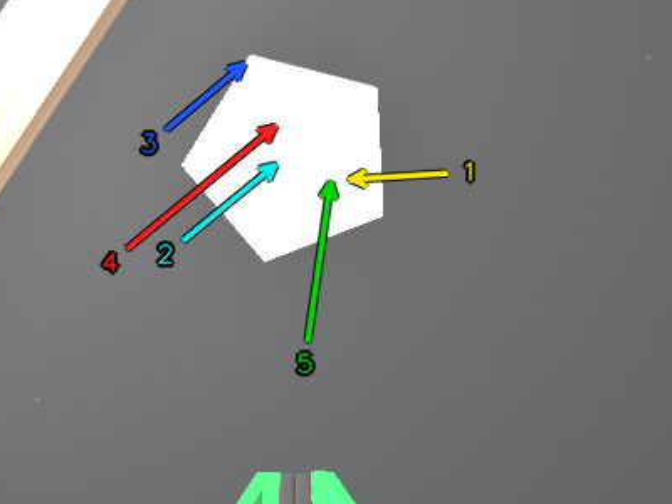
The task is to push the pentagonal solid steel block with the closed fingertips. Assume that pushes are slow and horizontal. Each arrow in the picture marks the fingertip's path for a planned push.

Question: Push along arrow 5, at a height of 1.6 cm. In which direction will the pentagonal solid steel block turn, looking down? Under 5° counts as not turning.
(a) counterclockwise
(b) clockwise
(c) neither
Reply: a
